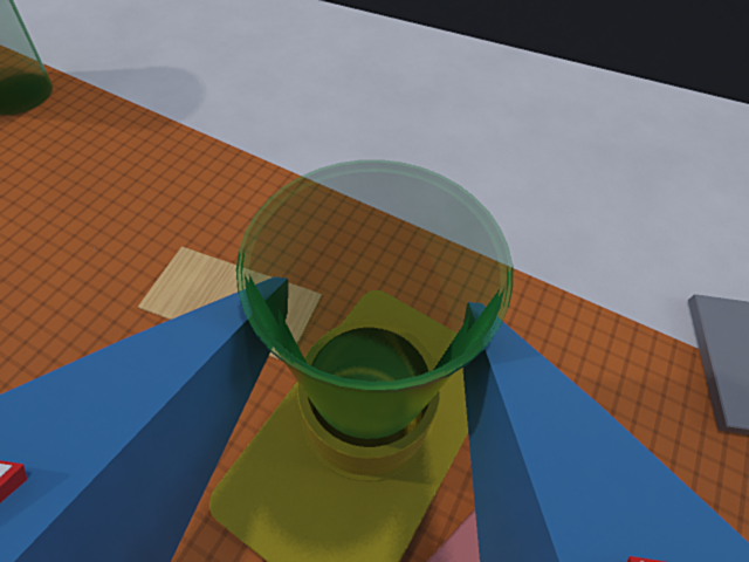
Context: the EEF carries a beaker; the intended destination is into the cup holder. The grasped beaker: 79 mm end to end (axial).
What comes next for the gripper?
It's lined up and straight, so push it straight in.

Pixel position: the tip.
[369, 378]

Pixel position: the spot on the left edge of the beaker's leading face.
[310, 375]

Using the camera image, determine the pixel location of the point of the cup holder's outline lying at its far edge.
[372, 327]

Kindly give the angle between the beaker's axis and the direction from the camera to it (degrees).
21°

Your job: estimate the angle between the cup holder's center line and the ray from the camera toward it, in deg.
20°

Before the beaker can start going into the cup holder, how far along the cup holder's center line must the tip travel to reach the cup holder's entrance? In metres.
0.005 m

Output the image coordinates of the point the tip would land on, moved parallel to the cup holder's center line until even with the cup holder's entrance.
[369, 382]
